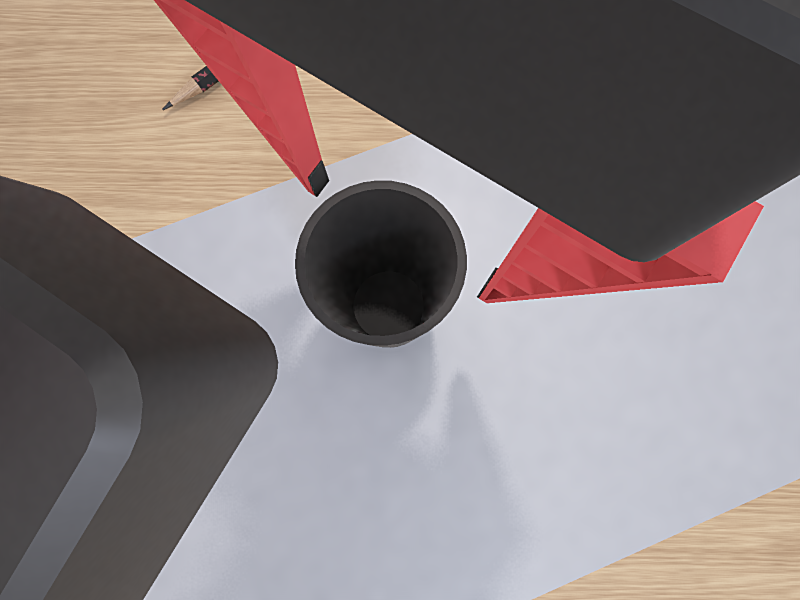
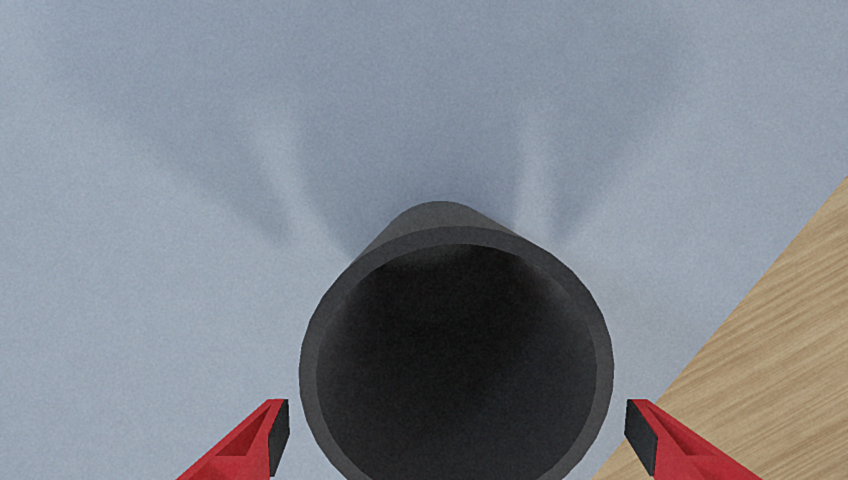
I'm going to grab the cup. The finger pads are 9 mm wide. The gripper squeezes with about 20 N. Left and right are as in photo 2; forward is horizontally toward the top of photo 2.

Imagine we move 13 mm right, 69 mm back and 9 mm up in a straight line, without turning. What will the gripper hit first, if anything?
Nothing
